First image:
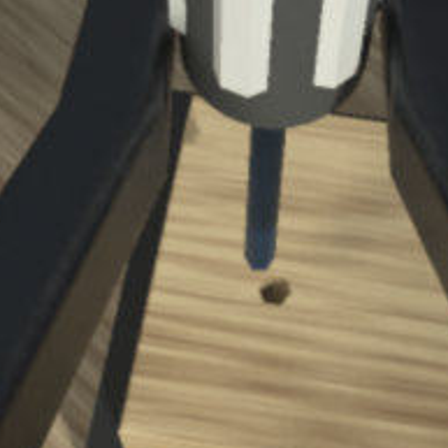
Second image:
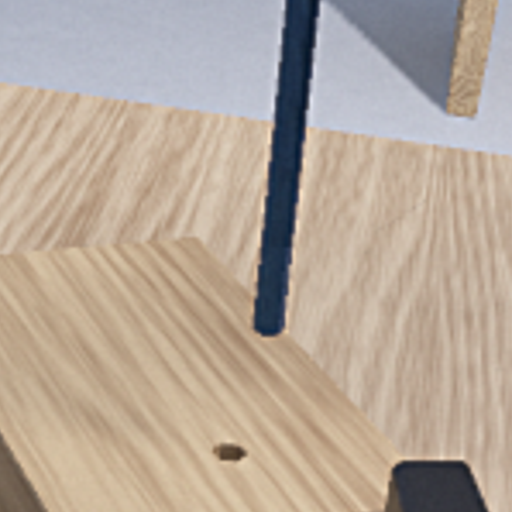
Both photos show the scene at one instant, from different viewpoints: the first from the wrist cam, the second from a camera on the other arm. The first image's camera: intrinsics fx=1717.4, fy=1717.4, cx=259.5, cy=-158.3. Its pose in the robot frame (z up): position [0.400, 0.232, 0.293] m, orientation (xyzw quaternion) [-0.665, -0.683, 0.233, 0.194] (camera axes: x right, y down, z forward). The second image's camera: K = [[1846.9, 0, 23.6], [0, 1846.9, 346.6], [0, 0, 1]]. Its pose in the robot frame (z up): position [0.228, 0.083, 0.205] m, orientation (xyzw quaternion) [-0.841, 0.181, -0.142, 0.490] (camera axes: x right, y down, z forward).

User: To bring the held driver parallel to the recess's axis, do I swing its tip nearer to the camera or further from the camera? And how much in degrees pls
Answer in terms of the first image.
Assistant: nearer, 1°

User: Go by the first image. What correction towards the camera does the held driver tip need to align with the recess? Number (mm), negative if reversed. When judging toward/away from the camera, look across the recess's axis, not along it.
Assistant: -2

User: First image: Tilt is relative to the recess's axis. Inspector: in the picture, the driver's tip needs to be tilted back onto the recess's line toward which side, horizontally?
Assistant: Right

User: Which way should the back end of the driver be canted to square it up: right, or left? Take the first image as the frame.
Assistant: It should be canted left.

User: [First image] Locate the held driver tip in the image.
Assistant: [259, 257]

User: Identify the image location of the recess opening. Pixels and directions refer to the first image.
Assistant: [274, 289]

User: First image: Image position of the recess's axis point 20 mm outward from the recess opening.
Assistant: [267, 220]

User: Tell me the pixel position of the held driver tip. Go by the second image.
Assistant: [267, 331]

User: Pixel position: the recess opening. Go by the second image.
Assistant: [228, 451]

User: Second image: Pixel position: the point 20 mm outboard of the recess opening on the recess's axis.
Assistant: [251, 286]

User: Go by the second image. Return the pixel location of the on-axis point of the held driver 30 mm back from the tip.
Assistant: [297, 50]

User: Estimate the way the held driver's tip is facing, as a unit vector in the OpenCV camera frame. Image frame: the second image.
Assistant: [-0.04, 0.91, 0.42]

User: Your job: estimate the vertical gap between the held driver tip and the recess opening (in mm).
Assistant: 15 mm

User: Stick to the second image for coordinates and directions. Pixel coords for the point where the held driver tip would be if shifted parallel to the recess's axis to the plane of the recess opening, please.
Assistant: [250, 452]

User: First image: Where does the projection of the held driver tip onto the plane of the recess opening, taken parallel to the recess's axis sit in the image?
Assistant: [265, 306]

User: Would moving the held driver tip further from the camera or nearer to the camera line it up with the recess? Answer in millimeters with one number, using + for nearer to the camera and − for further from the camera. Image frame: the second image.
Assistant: 0
